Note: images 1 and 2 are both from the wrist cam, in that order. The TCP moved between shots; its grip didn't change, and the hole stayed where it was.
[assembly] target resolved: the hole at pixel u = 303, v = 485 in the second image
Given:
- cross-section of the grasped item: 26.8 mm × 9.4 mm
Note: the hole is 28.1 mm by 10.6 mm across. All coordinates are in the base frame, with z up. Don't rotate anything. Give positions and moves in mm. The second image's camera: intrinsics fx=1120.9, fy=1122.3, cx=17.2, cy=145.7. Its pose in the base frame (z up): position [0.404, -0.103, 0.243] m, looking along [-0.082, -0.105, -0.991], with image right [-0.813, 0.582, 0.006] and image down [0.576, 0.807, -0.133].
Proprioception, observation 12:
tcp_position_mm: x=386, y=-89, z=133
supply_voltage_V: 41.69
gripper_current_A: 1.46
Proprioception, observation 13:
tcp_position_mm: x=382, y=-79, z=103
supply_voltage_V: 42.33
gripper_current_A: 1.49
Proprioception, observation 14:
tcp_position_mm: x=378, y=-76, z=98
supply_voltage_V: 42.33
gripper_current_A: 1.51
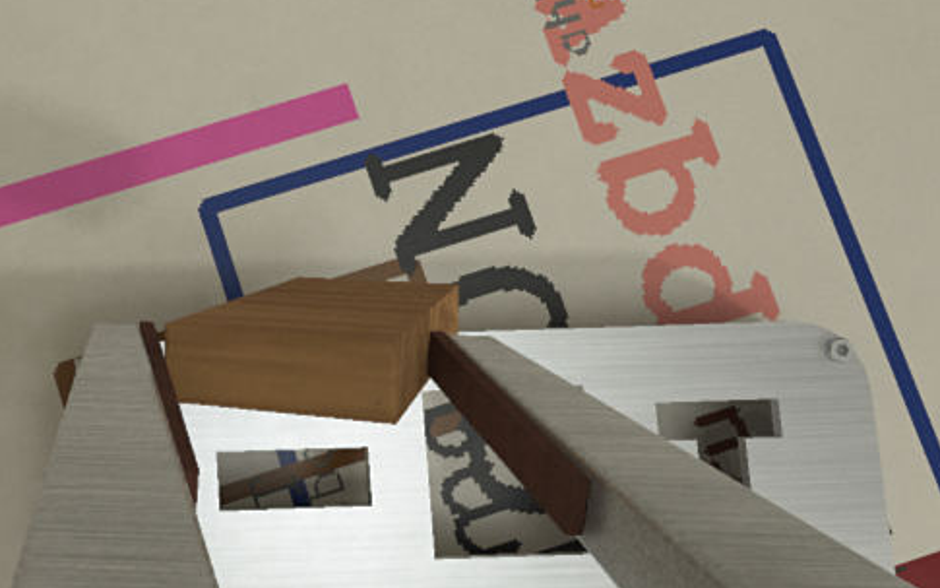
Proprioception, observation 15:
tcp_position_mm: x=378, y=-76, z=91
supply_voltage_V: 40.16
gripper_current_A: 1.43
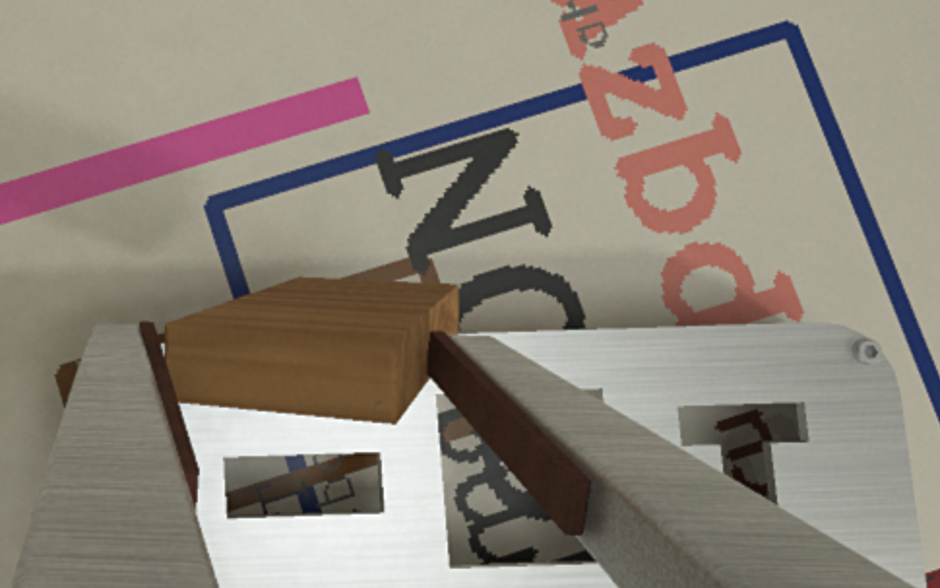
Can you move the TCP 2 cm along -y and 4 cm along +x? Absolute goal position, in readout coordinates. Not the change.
x=418, y=-96, z=91
